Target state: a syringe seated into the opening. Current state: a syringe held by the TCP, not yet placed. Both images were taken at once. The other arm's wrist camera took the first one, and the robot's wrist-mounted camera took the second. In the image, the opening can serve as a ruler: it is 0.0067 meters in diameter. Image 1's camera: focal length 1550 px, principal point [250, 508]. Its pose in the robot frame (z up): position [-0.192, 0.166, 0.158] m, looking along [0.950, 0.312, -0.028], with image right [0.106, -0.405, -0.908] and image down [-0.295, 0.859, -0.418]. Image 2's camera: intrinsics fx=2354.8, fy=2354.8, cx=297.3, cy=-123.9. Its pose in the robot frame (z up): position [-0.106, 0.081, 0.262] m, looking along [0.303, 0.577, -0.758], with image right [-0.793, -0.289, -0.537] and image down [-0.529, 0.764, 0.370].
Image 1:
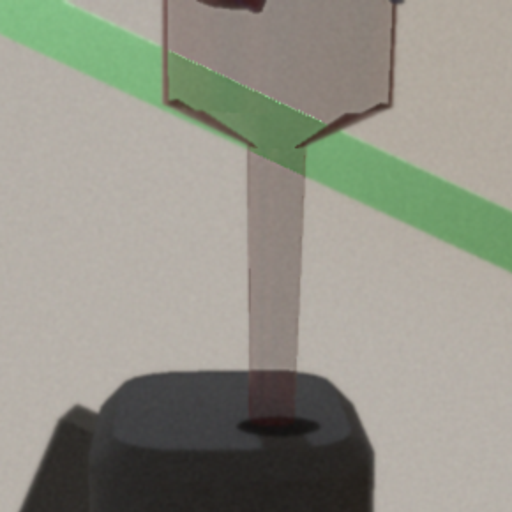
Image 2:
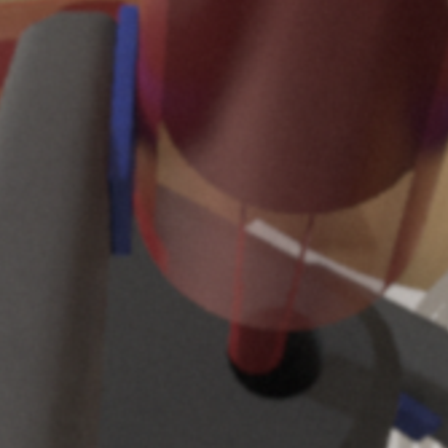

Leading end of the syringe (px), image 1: [271, 419]
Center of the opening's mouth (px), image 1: [278, 426]
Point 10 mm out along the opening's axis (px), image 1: [278, 300]
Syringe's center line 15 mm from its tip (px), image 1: [275, 231]
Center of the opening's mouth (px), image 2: [276, 353]
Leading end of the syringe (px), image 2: [255, 347]
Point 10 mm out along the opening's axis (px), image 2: [282, 294]
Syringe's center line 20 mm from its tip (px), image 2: [276, 222]
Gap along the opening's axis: 0 mm
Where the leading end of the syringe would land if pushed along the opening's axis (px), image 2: [255, 348]
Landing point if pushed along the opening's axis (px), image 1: [271, 422]
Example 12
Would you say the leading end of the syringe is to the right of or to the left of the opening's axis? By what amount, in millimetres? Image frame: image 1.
1 mm left
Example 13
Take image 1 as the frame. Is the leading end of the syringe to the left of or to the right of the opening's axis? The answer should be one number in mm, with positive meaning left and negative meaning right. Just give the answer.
1
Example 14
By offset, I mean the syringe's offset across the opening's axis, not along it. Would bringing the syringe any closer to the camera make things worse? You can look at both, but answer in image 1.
No
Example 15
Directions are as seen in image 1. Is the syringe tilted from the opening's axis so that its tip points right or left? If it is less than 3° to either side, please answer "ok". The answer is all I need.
ok
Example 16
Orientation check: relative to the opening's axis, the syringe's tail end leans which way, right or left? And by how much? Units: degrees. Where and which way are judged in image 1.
1° right
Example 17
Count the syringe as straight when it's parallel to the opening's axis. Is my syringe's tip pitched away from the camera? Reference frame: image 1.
Yes.
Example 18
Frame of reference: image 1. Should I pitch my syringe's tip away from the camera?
No.
